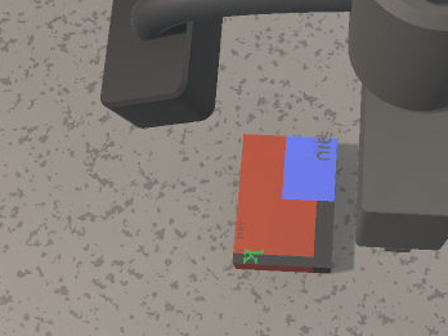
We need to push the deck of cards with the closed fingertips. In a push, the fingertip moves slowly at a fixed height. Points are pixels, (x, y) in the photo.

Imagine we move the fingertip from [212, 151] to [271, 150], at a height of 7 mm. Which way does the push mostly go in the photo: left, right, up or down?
right

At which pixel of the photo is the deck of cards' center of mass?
[287, 203]

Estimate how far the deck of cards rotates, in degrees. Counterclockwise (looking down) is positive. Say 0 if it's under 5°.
-19
